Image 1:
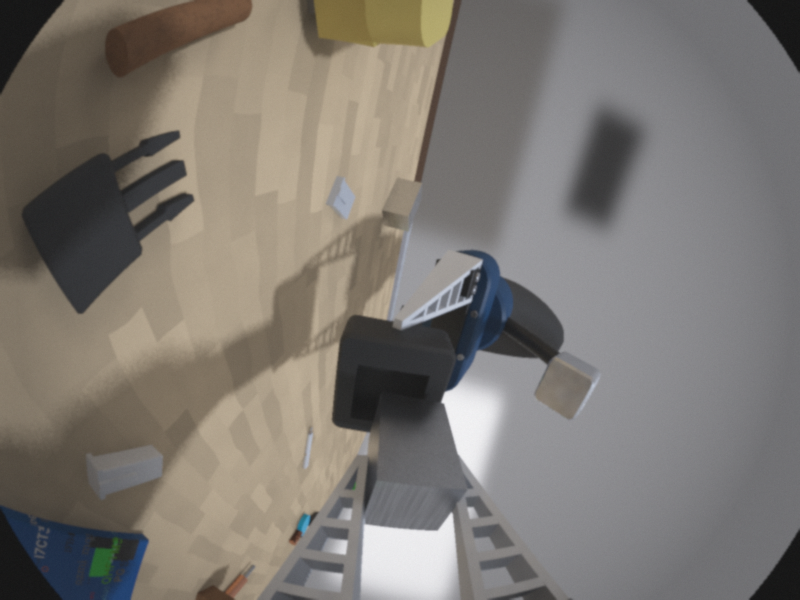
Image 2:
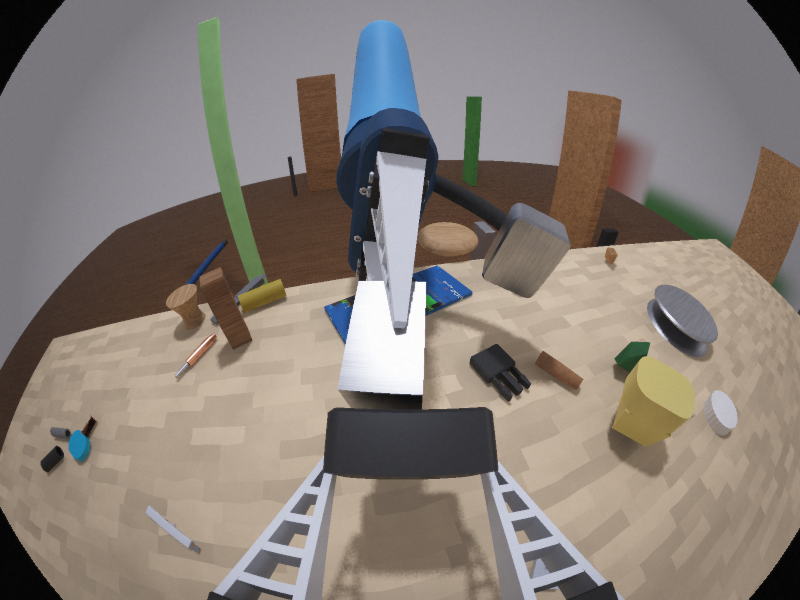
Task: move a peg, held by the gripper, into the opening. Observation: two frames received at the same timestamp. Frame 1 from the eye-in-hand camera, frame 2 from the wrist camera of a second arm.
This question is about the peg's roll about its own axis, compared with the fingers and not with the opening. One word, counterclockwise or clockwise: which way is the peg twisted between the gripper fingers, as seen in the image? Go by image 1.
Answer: clockwise
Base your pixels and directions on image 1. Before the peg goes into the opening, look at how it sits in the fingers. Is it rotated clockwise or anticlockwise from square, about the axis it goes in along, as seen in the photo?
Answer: It's rotated clockwise from square.
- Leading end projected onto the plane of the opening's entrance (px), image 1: (404, 413)
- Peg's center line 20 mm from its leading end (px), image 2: (388, 355)
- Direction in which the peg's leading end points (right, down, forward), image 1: [-0.04, -0.27, 0.96]
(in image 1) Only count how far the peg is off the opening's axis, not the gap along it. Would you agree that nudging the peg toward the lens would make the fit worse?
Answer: No
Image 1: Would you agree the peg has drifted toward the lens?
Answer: No
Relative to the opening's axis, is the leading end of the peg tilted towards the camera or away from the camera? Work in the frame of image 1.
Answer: Away
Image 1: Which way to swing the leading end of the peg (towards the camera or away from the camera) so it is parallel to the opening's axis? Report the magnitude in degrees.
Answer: 4° towards
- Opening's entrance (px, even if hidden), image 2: (404, 425)
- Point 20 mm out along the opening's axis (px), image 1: (387, 431)
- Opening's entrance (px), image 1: (387, 398)
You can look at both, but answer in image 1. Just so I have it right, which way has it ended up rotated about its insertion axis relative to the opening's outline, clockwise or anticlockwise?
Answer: Clockwise
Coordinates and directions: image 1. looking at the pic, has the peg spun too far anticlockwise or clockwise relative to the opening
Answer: clockwise
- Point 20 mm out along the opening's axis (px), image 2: (404, 376)
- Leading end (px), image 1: (405, 421)
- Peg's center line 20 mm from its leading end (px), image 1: (407, 454)
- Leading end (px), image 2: (383, 405)
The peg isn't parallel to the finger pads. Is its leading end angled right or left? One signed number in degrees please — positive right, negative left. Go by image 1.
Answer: -1
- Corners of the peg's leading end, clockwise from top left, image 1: (381, 391), (444, 403), (425, 447), (368, 437)
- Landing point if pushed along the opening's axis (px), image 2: (383, 419)
